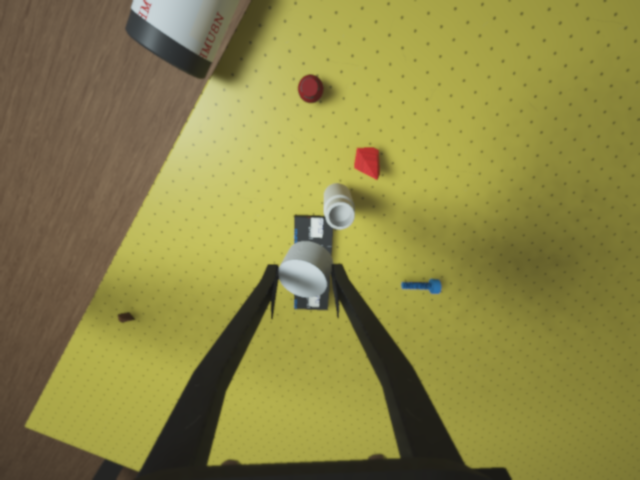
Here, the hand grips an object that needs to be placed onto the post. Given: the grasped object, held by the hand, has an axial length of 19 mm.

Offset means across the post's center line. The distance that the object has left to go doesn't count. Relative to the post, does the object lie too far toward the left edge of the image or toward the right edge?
It lies too far toward the left edge.
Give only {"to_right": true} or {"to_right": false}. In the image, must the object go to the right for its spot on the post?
{"to_right": true}
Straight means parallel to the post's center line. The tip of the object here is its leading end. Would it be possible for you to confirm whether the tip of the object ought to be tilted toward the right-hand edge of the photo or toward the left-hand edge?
It ought to be tilted toward the left-hand edge.
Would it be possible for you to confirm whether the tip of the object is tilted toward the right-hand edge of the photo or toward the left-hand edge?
It is tilted toward the right-hand edge.
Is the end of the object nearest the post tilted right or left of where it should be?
right
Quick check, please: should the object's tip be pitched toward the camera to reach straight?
No
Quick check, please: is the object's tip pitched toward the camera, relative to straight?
Yes
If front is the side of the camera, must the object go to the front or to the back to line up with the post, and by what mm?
To the front, 3 mm.
